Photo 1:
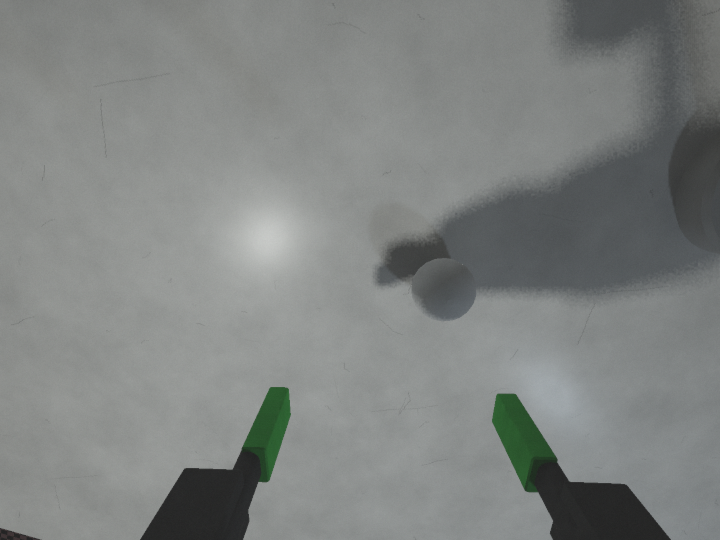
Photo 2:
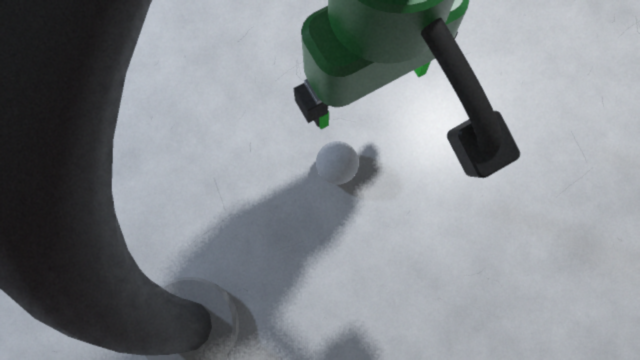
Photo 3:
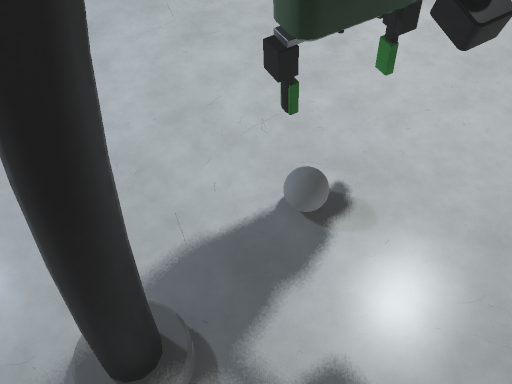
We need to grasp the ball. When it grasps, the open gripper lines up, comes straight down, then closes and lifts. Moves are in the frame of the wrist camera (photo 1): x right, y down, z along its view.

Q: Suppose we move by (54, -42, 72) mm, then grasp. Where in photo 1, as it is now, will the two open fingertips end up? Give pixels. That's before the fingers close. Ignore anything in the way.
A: (396, 291) and (529, 294)

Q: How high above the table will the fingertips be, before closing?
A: 25 mm

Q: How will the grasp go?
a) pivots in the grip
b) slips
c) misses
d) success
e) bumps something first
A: d
